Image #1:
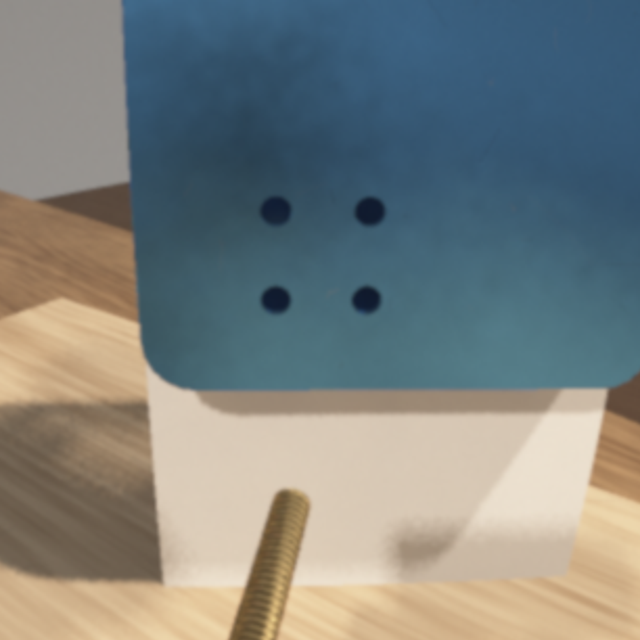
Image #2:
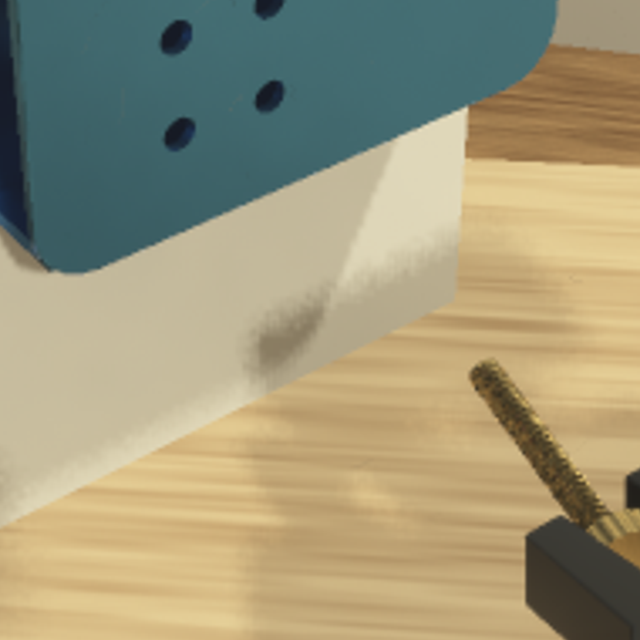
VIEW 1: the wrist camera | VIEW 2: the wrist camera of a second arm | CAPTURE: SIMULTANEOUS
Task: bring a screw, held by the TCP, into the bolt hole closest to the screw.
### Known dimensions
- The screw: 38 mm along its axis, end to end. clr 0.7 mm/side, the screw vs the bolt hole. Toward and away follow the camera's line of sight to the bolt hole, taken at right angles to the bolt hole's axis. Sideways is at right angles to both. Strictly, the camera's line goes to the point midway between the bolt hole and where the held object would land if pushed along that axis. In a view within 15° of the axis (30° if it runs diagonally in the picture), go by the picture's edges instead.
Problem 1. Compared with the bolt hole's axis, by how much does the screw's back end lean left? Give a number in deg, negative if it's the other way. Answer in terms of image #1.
13

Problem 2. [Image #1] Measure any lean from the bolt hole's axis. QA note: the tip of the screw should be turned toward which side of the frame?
Left

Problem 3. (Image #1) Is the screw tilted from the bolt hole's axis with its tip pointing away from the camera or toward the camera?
Toward

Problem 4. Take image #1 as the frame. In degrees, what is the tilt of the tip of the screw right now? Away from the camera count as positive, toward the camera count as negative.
-4°

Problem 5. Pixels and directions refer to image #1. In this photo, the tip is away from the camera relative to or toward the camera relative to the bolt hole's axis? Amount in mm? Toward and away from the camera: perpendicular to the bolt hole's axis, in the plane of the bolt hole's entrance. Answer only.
Toward, 0.7 mm

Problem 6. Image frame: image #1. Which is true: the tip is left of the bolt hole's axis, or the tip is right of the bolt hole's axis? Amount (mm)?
0.0 mm
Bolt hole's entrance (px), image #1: (275, 300)
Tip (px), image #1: (291, 502)
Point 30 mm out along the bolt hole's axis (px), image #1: (280, 358)
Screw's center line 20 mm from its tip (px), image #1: (259, 617)
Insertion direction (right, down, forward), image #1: [0.00, -0.47, 0.88]
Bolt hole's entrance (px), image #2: (179, 134)
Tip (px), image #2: (483, 370)
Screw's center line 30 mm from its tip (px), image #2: (593, 520)
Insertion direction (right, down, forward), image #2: [-0.59, -0.46, 0.66]
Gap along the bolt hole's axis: 75.9 mm
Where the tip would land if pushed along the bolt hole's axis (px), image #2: (179, 130)
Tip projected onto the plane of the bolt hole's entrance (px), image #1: (275, 297)
